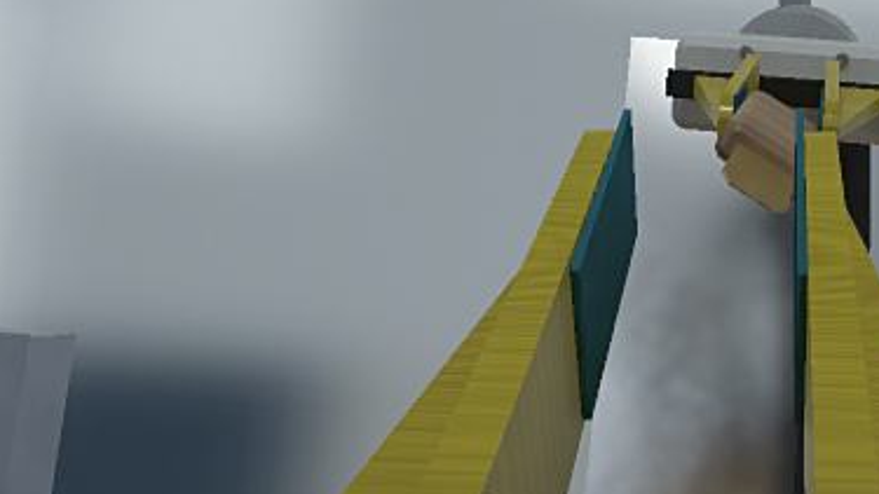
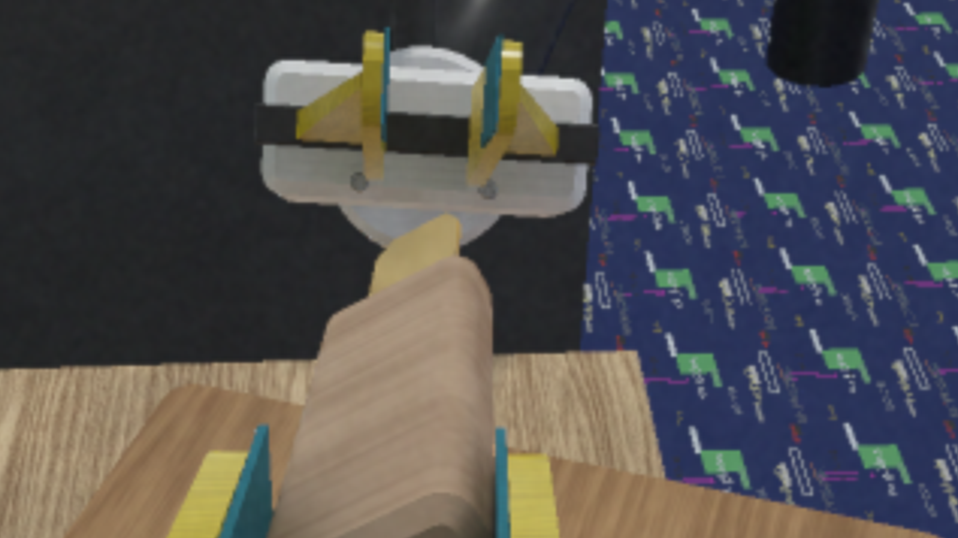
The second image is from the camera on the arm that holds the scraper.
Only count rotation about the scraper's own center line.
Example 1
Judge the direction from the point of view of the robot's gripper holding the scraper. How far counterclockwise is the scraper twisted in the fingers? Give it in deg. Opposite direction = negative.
28
